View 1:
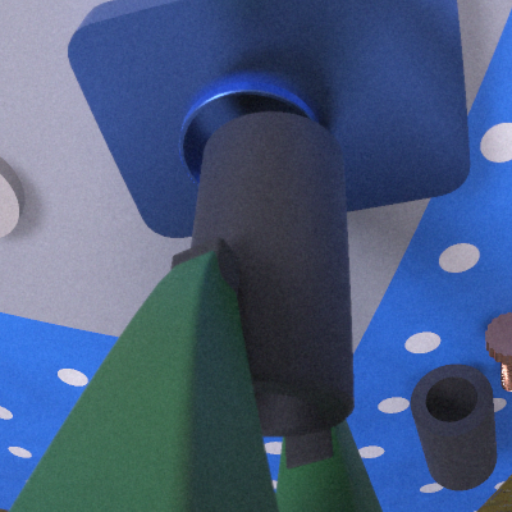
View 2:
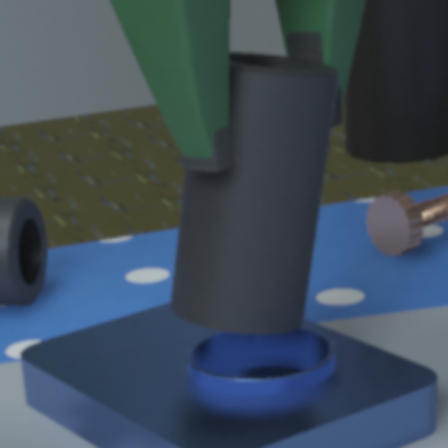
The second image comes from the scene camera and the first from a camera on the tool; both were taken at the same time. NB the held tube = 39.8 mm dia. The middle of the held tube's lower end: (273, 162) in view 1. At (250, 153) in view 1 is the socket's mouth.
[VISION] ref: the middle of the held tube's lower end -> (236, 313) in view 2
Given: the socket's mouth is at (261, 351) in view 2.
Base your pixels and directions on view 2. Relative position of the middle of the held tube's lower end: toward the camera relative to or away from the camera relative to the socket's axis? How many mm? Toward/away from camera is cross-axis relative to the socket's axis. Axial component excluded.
away, 4.9 mm

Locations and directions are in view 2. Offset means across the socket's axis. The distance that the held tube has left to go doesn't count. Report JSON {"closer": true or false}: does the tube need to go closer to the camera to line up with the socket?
{"closer": true}

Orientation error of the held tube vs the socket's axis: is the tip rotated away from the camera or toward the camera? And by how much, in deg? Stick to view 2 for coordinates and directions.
toward, 4°

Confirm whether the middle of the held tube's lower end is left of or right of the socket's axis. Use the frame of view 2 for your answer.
left

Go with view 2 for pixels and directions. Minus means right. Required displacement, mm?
-6.6 mm

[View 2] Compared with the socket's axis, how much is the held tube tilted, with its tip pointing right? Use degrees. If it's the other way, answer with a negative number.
-10

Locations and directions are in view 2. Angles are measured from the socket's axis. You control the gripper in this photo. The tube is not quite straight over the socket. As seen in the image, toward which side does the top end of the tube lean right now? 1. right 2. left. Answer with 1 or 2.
1
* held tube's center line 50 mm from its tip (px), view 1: (266, 321)
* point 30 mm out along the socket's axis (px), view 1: (244, 220)
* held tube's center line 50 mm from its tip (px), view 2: (258, 144)
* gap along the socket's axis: 10.4 mm
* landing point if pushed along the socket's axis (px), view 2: (238, 346)
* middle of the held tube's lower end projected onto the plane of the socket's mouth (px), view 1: (274, 141)

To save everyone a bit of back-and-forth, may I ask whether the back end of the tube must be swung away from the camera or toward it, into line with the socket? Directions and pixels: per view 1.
Toward
